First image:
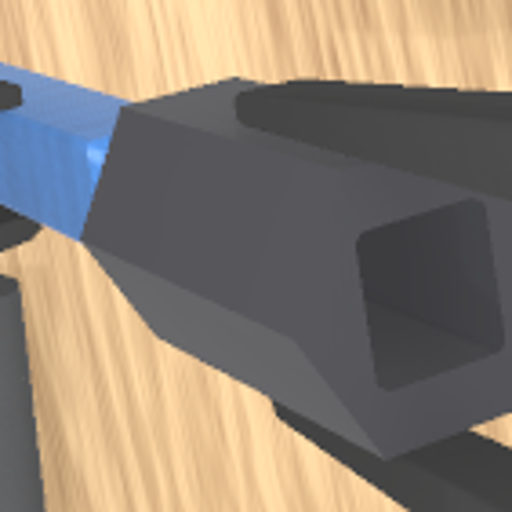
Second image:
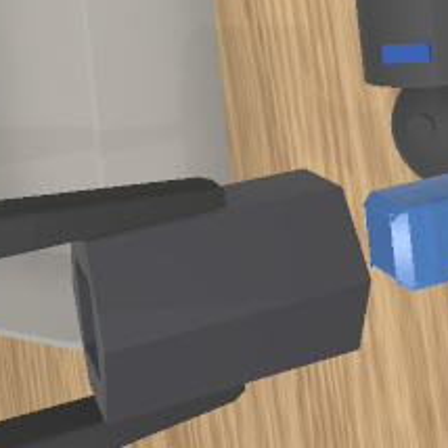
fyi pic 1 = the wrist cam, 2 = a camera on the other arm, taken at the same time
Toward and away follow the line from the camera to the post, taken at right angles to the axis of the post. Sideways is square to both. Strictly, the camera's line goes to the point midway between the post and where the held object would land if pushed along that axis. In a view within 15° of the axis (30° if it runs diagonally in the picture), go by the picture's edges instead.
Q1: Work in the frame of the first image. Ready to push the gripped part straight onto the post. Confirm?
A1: Yes. It's lined up and straight, so guide it straight on.
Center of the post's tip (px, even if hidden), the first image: (155, 189)
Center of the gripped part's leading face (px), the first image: (194, 204)
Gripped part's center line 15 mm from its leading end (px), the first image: (311, 248)
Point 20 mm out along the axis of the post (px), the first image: (302, 247)
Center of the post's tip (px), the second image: (380, 242)
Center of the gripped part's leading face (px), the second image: (333, 254)
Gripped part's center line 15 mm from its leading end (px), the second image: (204, 286)
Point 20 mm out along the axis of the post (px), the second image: (212, 284)
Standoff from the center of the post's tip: 5.9 mm
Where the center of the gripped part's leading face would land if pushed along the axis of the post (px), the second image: (380, 242)
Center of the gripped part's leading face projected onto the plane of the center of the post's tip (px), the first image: (155, 189)
